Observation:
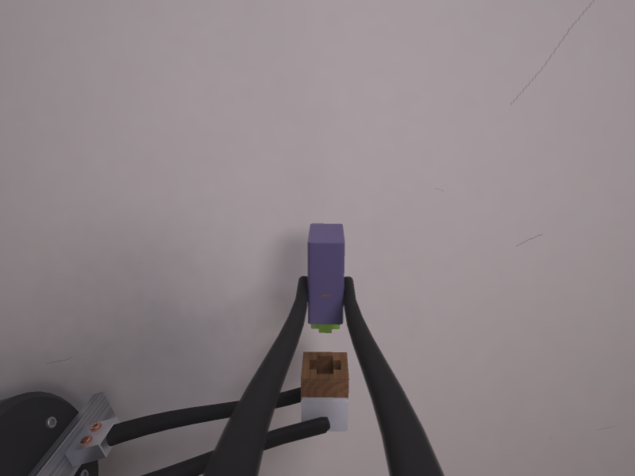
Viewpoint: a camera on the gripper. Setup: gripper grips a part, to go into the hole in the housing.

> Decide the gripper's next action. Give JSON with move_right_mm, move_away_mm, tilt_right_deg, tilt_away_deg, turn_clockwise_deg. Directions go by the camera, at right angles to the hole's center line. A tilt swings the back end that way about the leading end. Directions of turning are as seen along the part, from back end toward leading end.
{"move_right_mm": 0.0, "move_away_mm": 0.0, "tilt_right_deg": 0, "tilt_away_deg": 0, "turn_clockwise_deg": 0}
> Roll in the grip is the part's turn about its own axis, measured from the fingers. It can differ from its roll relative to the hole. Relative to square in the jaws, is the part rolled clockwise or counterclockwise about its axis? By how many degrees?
0.0°
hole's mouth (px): [325, 364]
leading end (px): [325, 326]
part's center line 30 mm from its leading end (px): [326, 247]
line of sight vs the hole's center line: 56.3°
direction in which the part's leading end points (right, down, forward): [-0.01, 0.96, 0.29]
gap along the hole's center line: 16 mm
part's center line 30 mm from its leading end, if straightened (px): [326, 247]
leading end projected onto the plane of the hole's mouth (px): [325, 364]
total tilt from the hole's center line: 0.0°
